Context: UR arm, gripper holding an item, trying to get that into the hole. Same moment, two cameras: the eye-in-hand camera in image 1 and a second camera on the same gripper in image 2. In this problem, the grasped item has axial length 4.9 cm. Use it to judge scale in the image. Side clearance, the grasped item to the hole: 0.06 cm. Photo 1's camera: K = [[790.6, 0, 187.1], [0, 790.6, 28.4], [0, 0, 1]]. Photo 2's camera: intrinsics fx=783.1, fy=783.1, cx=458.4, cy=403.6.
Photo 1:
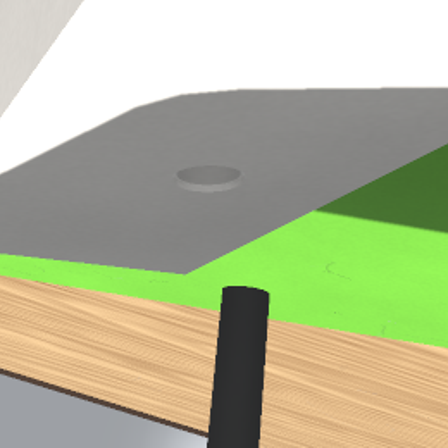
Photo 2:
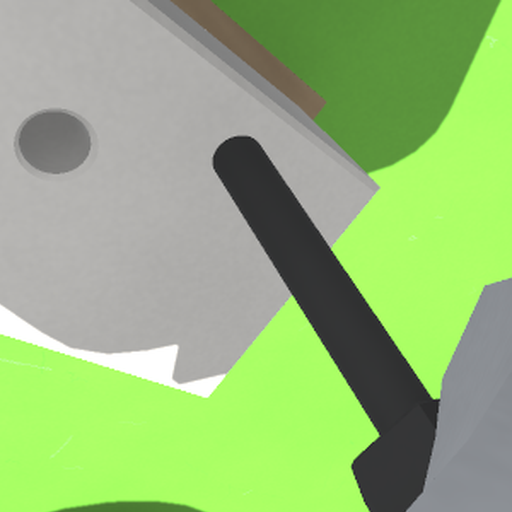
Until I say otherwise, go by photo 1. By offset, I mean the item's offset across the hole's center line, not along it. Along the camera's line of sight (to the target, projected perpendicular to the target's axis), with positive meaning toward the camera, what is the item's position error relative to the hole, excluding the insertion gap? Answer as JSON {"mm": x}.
{"mm": -13.6}
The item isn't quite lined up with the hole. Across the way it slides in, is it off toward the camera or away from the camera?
away
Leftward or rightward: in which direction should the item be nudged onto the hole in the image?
Leftward
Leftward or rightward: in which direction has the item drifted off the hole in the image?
Rightward
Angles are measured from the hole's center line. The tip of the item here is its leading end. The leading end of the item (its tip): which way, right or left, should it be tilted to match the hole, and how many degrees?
Left, 8°
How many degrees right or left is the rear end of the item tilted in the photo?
8° left.
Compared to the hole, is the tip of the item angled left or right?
Right.
